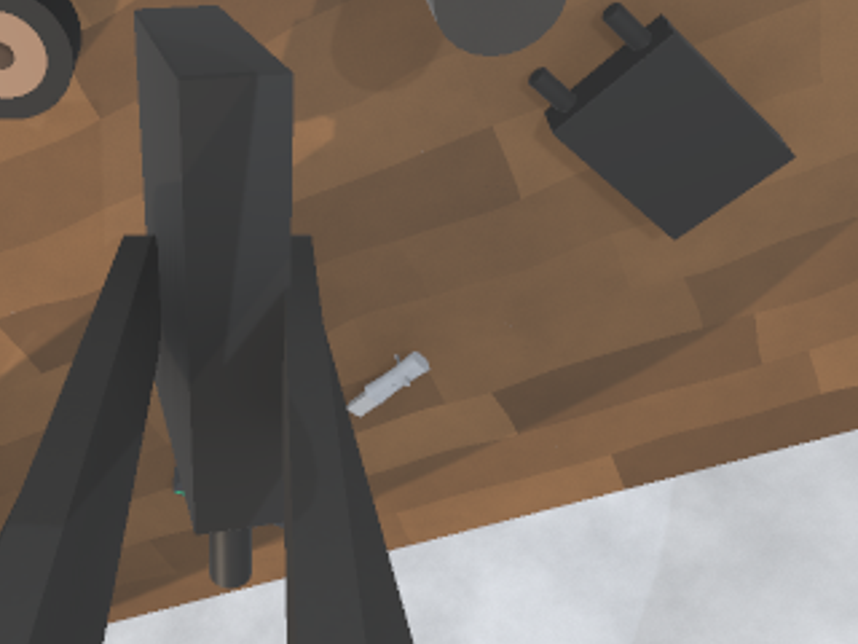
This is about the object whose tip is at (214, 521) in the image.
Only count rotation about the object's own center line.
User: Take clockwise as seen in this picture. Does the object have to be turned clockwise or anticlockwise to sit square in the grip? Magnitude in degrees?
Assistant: Clockwise, 14 degrees
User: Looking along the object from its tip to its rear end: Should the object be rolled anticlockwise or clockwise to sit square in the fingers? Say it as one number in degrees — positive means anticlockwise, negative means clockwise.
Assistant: 14
